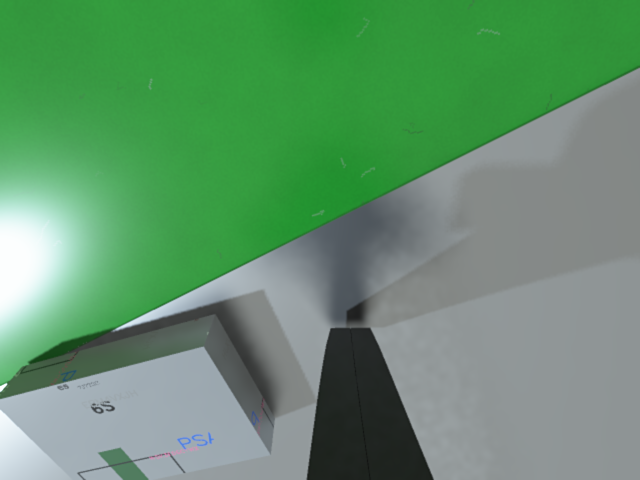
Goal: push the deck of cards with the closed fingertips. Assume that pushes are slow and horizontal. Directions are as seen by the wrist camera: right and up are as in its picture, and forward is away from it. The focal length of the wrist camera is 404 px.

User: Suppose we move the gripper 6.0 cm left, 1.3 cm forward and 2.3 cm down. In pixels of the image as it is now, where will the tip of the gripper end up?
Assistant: [199, 384]

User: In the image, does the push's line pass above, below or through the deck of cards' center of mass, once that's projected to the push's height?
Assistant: Through it

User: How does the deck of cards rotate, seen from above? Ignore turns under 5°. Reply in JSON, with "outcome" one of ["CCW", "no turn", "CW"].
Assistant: {"outcome": "no turn"}
